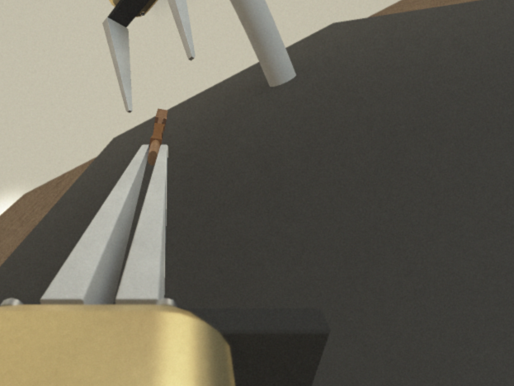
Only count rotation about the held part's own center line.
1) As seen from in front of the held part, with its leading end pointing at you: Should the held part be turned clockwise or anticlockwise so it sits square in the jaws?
clockwise
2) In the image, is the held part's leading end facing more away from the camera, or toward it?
away
